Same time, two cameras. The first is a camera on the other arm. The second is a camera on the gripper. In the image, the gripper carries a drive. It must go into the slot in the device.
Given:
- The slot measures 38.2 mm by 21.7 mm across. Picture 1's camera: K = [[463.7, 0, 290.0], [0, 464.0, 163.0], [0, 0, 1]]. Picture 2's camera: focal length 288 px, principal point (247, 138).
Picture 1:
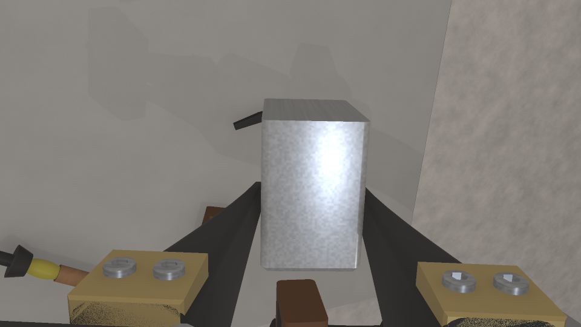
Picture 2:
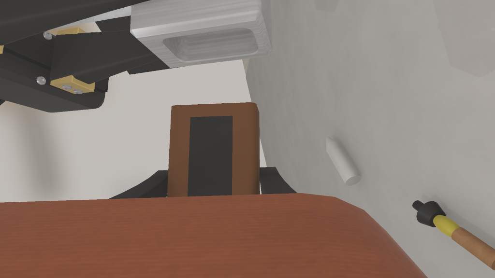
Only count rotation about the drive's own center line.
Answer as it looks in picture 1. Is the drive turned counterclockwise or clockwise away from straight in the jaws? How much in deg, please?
8° clockwise
